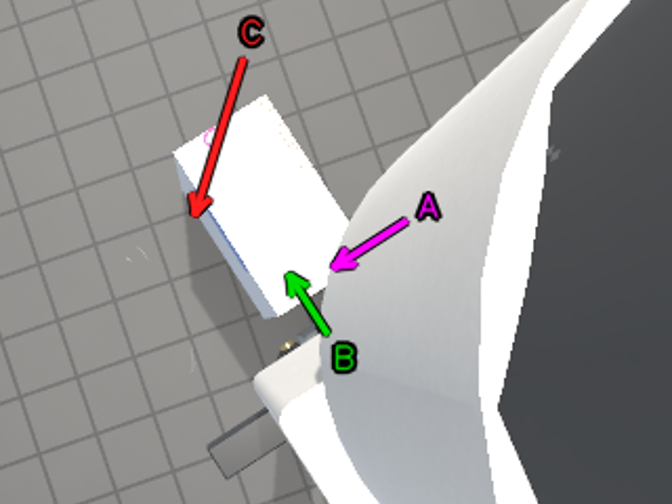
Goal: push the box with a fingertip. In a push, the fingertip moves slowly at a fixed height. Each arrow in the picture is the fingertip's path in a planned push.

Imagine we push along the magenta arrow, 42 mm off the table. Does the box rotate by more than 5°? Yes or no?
Yes

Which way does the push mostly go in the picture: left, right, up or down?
left

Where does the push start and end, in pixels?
From [405, 221] to [335, 266]
